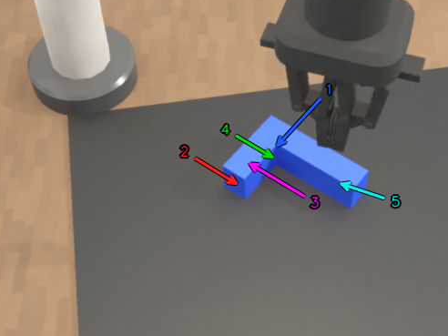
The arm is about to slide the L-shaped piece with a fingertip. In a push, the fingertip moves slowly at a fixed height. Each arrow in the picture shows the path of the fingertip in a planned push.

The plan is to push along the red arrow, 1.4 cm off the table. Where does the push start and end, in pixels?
From [195, 158] to [235, 183]

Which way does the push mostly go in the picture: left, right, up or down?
right

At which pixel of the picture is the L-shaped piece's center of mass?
[291, 162]

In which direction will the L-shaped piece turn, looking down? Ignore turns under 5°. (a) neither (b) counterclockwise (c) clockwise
b
